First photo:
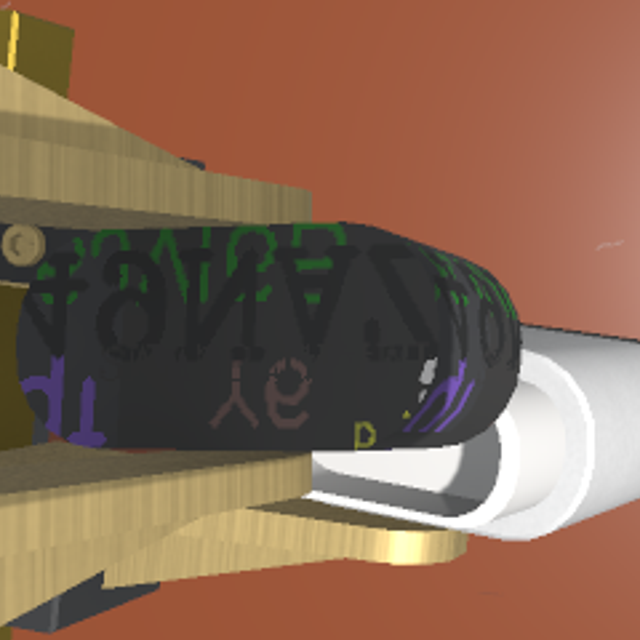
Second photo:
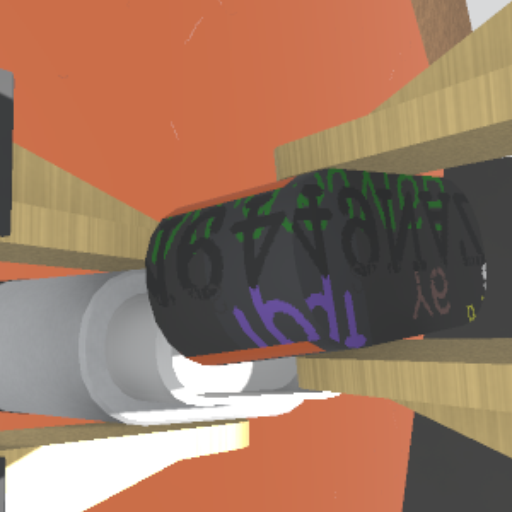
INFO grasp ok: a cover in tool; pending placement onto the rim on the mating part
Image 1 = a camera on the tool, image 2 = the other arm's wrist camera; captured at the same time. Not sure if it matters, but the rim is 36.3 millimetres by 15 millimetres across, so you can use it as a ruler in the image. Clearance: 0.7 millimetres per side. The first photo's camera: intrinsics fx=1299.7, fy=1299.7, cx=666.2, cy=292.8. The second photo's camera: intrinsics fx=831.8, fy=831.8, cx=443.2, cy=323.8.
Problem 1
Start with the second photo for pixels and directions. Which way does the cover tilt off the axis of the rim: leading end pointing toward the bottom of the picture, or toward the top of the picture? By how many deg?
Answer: down, 6°
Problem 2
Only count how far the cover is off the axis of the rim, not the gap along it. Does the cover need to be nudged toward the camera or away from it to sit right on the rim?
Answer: Away from it
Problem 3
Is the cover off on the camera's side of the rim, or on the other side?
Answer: the camera's side
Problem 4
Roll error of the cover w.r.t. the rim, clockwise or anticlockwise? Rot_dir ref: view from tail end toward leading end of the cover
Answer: anticlockwise
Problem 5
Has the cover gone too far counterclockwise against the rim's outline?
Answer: Yes
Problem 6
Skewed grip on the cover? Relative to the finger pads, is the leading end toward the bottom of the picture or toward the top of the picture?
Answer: down
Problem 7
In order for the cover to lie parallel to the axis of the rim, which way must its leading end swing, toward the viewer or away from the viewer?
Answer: away
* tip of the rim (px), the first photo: [366, 438]
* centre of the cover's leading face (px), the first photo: [335, 351]
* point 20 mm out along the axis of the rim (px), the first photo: [247, 459]
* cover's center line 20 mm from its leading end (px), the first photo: [233, 338]
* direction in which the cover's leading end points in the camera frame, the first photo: [0.21, 0.10, 0.97]
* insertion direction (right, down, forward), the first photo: [0.33, 0.01, 0.94]
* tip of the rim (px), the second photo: [270, 347]
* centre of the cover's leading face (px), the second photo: [269, 280]
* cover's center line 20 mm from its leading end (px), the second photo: [390, 257]
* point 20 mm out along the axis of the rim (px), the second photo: [377, 348]
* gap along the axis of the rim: 3.0 mm
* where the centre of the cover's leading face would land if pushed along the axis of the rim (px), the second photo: [254, 281]
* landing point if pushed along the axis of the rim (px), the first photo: [351, 350]
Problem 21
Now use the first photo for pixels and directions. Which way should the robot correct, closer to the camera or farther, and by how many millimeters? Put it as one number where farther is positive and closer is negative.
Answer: -0.8 mm
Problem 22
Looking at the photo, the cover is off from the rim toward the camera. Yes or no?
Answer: No
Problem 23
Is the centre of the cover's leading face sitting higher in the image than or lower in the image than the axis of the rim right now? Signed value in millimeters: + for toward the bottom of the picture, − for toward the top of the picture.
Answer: -9.5
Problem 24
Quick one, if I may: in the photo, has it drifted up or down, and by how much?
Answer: Up, 9.5 mm
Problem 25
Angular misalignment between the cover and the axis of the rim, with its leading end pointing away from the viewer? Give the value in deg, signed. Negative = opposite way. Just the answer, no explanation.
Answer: 8
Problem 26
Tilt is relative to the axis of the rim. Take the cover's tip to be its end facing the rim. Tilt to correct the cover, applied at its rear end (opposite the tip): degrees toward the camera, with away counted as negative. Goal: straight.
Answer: -8°
